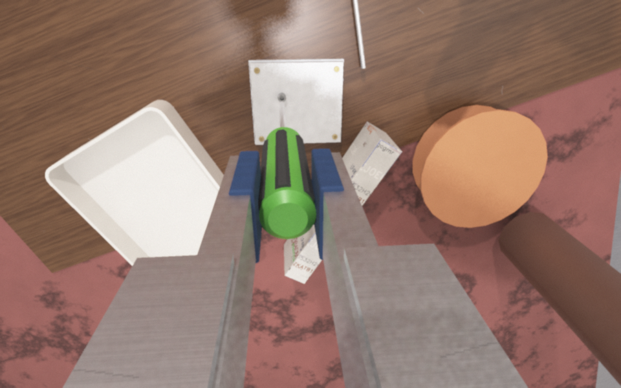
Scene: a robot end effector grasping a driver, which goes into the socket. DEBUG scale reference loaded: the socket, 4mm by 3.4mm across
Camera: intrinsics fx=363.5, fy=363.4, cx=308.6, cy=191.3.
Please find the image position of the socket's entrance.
[281, 98]

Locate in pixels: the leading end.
[281, 103]

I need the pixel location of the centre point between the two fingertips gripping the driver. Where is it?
[286, 181]

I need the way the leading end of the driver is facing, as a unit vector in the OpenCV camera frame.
[-0.08, -0.45, 0.89]

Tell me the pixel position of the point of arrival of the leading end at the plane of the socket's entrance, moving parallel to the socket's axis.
[281, 93]

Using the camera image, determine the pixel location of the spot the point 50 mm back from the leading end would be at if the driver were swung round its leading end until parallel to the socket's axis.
[282, 123]

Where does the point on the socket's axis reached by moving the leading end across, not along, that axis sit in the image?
[282, 109]

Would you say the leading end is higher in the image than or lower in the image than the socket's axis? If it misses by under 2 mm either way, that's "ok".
higher

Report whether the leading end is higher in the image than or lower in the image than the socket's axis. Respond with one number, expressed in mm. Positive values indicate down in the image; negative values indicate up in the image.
-4.0

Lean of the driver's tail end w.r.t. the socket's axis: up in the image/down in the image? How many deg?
0 degrees

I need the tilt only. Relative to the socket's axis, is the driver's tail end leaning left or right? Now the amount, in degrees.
0 degrees

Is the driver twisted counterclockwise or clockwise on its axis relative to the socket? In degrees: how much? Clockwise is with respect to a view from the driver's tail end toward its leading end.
Can't tell exactly from this view: somewhere between 14 degrees clockwise and 37 degrees counterclockwise. I'd look again from closer, or from another side.
